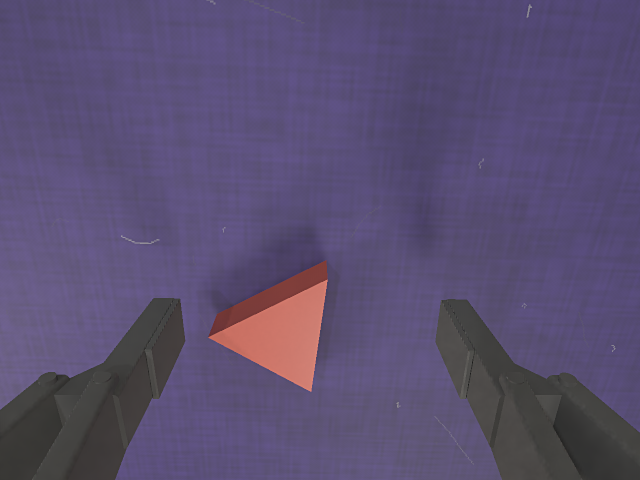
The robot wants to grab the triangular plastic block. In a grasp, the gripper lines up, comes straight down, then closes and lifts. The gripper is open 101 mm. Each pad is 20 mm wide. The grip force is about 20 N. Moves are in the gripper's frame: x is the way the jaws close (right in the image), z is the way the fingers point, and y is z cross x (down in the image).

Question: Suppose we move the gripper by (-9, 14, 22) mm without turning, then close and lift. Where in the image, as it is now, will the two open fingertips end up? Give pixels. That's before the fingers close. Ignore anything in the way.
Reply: (178, 320) and (401, 320)

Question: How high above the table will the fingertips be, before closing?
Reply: 7 mm

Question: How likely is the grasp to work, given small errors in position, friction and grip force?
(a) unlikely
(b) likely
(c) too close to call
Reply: b

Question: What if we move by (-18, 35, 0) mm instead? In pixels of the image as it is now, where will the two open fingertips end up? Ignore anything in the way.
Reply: (148, 389) and (385, 389)
